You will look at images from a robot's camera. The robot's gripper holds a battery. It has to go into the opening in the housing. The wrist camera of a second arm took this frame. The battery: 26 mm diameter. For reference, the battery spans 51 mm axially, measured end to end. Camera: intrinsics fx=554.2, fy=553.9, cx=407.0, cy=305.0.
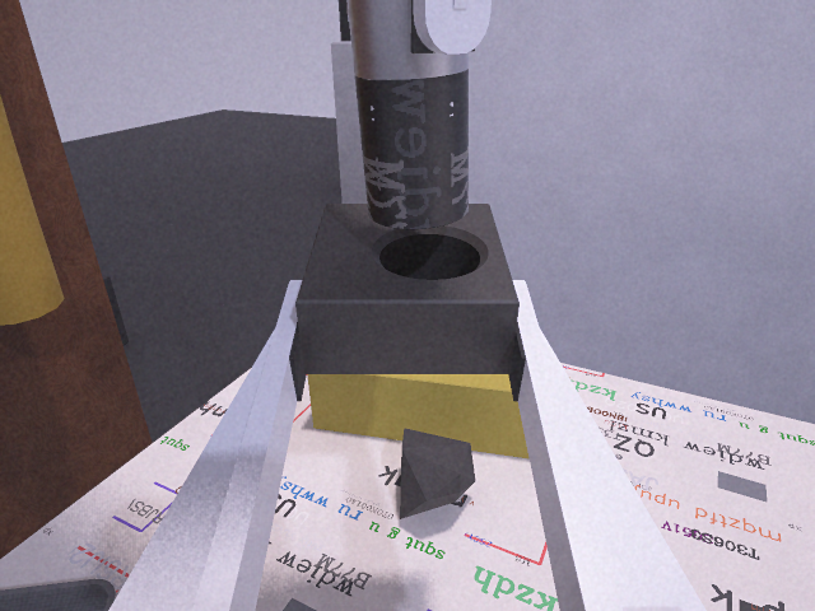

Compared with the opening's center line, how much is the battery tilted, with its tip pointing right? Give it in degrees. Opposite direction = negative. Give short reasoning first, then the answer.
Tip at (418, 210)
30 mm back along its center line: (412, 88)
If it were straight, that would be at (419, 89)
The difference has a component of 7.8 px left
At about 4.35 px/mm, that's 7.8 / 4.35 = 1.8 mm
Its back end leans asin(1.8 / 30) = 3° that way, so its tip points right
So: +3
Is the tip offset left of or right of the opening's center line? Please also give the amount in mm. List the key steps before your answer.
Tip at (418, 210), opening at (430, 249)
Gap along the axis ≈ 9.9 mm
Pushed straight in, it lands at (418, 244)
Its miss has a component of 12.0 px left
Scale that way ≈ 3.75 px/mm
Offset = 12.0 / 3.75 = 3.2 mm
So: 3.2 mm left
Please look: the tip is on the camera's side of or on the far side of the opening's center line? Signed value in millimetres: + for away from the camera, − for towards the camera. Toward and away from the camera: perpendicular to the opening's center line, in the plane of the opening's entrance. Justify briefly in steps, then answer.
Tip at (418, 210), opening at (430, 249)
Gap along the axis ≈ 9.9 mm
Pushed straight in, it lands at (418, 244)
Its miss has a component of 4.7 px away from the camera
Scale that way ≈ 1.75 px/mm
Offset = 4.7 / 1.75 = 2.7 mm
So: +2.7
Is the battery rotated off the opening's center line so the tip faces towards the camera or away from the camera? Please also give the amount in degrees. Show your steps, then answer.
If it were straight, the battery would be seen about 66° from end-on
It's seen about 69° from end-on
Its back end leans 69 - 66 = 3° away from the camera, so its tip points towards the camera
So: 3° towards
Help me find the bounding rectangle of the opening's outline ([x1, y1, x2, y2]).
[379, 227, 480, 275]
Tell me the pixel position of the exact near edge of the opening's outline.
(430, 275)
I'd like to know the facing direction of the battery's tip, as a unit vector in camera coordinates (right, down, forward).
[0.06, 0.86, 0.51]
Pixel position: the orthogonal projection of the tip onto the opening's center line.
(430, 215)
